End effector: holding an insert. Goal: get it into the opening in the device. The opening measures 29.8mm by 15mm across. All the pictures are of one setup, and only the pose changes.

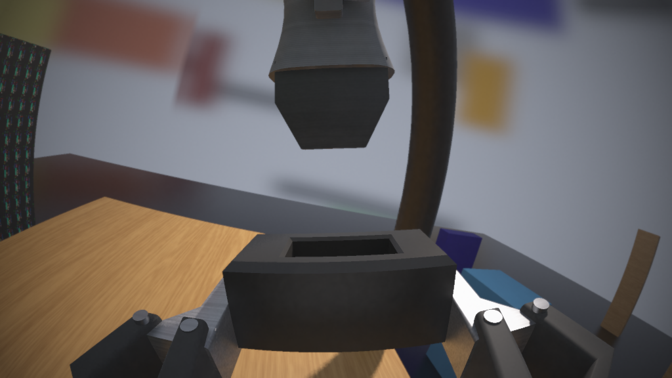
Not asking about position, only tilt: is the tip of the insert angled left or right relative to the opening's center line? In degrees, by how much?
0.0 deg
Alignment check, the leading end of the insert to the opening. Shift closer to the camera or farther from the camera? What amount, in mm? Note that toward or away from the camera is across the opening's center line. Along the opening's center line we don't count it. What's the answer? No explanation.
Closer, 3.8 mm

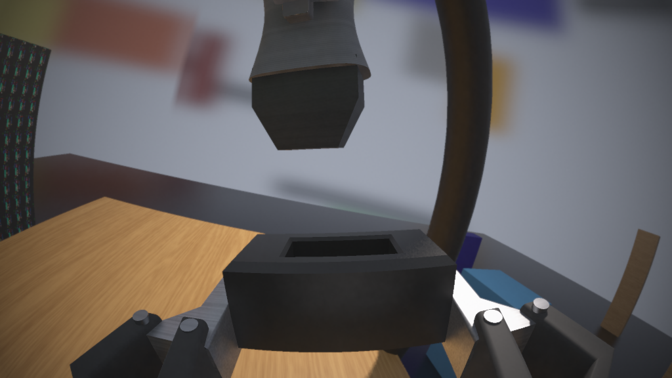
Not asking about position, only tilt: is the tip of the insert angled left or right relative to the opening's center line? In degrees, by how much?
0.0 deg
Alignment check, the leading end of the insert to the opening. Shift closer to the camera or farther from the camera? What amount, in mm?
Closer, 5.2 mm

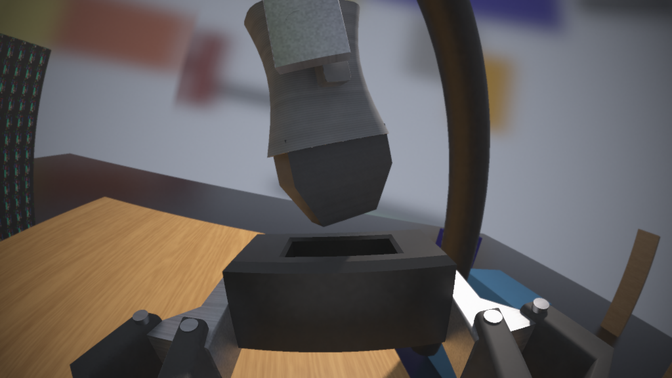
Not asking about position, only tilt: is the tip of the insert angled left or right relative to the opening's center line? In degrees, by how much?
Right, 9.6 deg
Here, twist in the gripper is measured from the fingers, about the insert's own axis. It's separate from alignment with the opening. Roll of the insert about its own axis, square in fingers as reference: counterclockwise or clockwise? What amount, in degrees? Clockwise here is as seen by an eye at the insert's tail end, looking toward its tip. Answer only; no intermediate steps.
Counterclockwise, 26.7 deg
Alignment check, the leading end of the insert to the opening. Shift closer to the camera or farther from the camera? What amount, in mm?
Closer, 4.7 mm

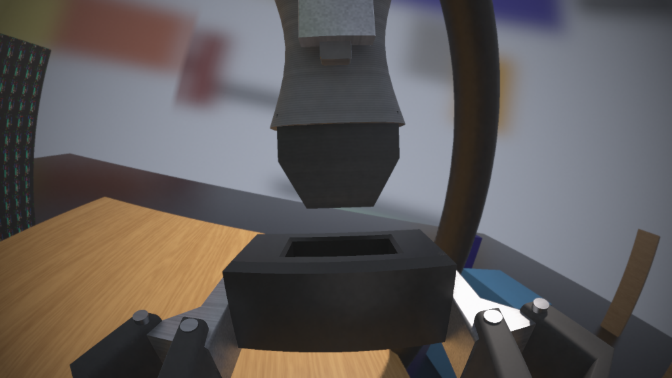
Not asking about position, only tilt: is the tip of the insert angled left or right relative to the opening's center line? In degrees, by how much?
0.0 deg
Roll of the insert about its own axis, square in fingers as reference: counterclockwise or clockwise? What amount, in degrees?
0.0 deg
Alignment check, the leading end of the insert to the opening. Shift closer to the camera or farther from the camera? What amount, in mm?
0.0 mm

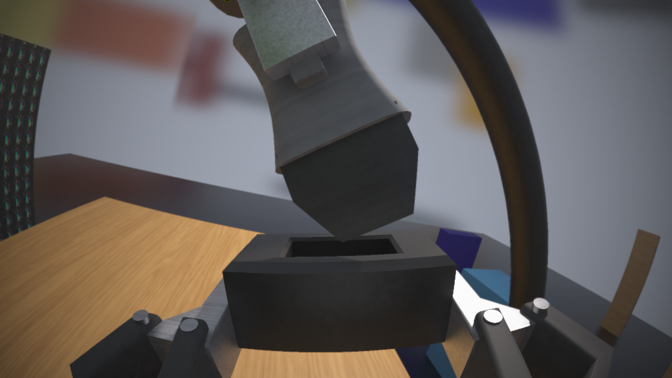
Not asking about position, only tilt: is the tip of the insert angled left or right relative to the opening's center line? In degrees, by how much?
Right, 21.3 deg
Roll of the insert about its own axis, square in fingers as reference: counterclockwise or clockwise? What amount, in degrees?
0.0 deg
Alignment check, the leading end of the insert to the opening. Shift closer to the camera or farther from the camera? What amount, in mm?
Farther, 10.1 mm

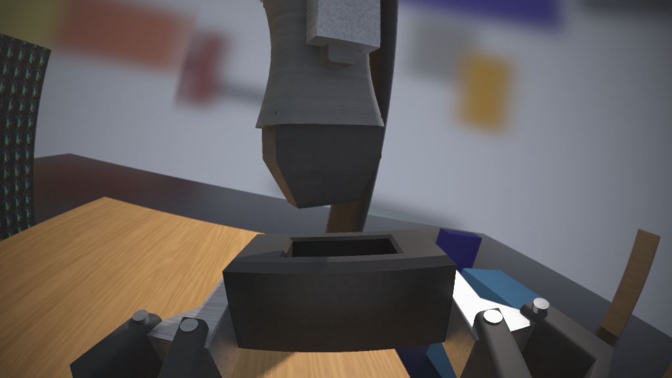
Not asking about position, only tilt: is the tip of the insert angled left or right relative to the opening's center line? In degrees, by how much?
Left, 1.1 deg
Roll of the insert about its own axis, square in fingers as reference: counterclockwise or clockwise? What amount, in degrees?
0.0 deg
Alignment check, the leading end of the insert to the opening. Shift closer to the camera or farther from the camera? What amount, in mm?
Closer, 2.5 mm

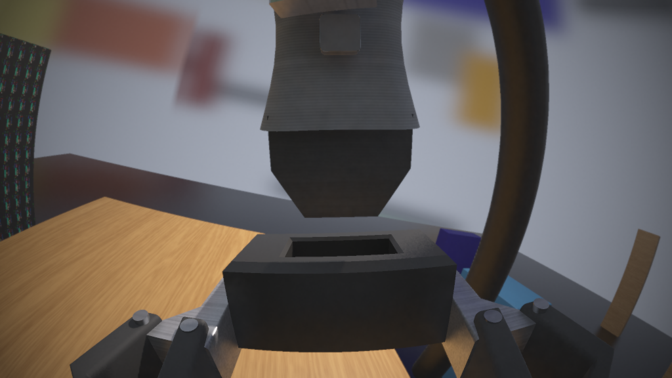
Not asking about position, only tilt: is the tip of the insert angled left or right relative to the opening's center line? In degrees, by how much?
Left, 0.9 deg
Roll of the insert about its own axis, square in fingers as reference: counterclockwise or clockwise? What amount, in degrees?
Counterclockwise, 10.6 deg
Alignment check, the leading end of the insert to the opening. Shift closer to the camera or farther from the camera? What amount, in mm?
Farther, 6.5 mm

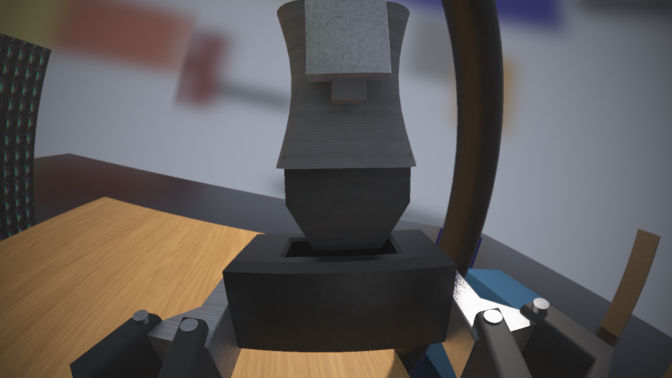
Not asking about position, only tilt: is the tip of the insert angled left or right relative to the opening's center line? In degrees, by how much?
Left, 0.9 deg
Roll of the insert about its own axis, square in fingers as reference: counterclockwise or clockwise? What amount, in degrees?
Counterclockwise, 2.4 deg
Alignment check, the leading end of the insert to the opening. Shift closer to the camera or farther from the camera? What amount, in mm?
Farther, 2.6 mm
